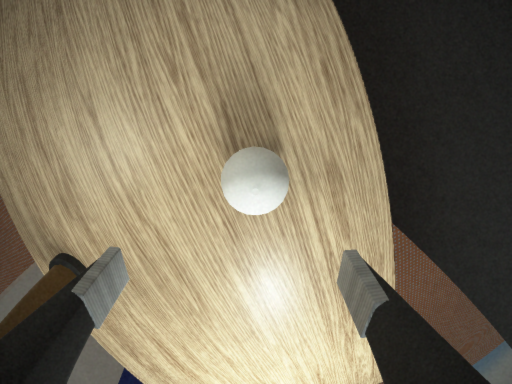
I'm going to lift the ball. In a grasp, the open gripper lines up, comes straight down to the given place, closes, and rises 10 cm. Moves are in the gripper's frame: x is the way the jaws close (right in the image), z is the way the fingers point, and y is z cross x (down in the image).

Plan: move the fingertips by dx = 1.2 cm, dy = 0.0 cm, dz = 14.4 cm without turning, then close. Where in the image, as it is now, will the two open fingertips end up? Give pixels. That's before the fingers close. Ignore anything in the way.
[203, 178] and [303, 179]

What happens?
It's held firmly, and lifts cleanly.

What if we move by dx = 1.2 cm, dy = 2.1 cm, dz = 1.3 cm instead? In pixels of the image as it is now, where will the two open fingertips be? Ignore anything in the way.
[163, 284] and [344, 283]

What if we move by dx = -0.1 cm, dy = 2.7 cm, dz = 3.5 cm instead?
[156, 266] and [312, 268]

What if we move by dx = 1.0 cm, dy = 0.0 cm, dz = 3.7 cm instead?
[167, 229] and [335, 228]

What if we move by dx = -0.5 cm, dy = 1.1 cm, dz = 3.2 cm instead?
[144, 248] and [310, 251]

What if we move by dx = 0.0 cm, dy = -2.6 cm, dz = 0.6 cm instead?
[118, 207] and [344, 208]

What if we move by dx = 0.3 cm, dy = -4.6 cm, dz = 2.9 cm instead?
[139, 152] and [337, 151]

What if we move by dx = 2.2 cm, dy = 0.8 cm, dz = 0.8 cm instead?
[174, 272] and [370, 268]

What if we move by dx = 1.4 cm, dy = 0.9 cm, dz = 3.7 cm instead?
[176, 242] and [340, 241]
